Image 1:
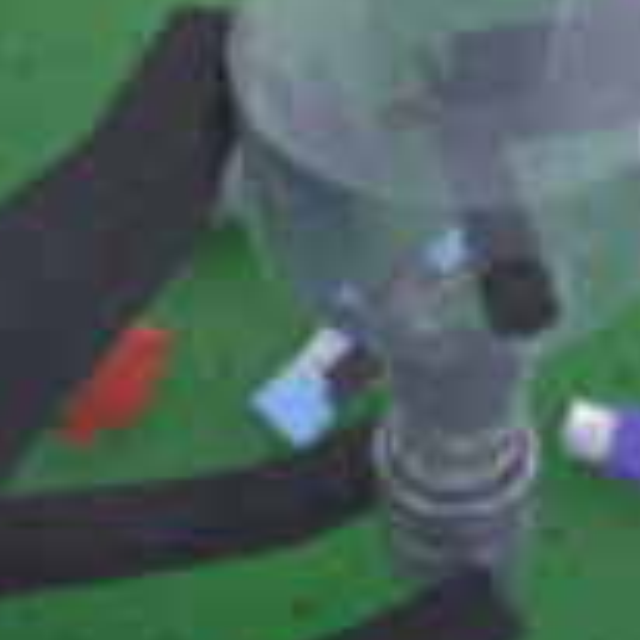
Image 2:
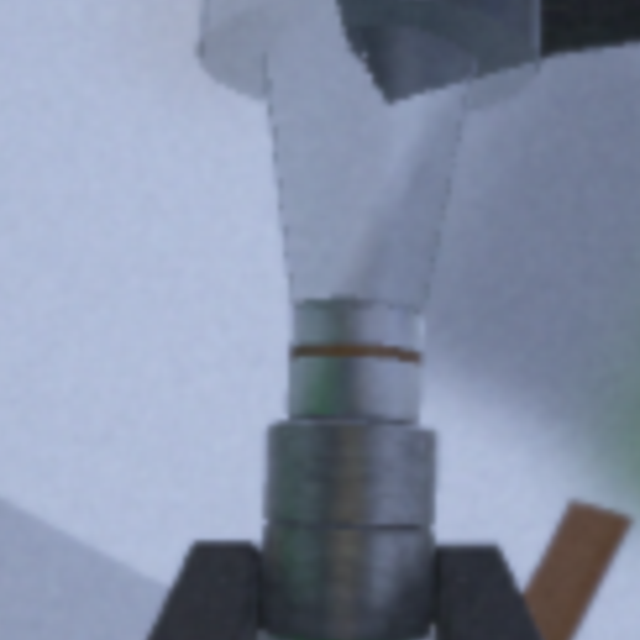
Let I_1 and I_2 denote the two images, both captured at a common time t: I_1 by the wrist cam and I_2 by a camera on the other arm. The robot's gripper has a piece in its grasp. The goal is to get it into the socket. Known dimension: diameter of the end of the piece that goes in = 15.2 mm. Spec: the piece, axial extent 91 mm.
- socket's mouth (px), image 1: (455, 444)
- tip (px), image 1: (455, 441)
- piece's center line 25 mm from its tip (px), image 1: (457, 311)
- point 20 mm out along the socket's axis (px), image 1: (457, 343)
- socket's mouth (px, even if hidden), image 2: (352, 426)
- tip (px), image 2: (353, 421)
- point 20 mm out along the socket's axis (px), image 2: (360, 252)
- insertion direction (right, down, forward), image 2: [-0.04, 0.99, -0.12]
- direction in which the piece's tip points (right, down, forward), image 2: [-0.04, 0.99, -0.12]
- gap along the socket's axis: 0.6 mm
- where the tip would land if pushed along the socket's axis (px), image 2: (352, 426)
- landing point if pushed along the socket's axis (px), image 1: (455, 444)
